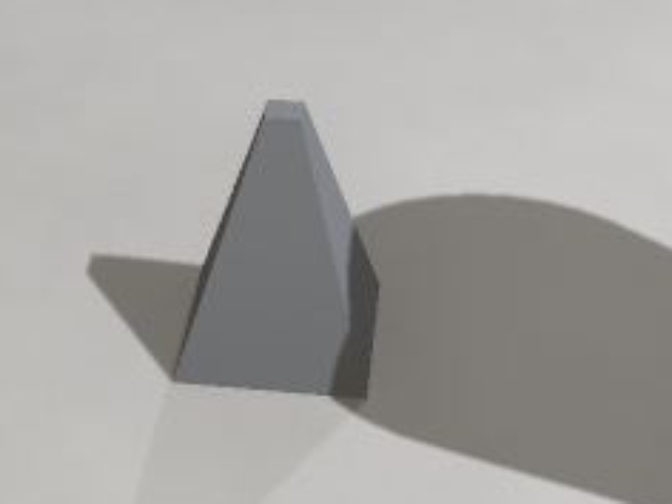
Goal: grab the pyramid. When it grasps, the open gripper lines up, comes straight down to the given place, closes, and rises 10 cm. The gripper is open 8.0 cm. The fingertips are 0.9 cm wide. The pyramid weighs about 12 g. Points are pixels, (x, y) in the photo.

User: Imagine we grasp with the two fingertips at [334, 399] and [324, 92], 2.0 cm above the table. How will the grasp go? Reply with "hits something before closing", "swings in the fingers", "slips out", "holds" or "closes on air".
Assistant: holds
